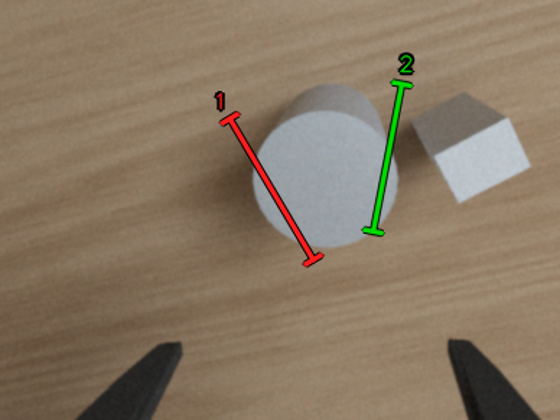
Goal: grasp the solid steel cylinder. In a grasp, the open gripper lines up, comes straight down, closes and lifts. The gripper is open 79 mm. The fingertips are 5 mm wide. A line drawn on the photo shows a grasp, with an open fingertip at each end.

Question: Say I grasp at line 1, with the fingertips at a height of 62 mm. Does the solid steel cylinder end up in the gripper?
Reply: No.
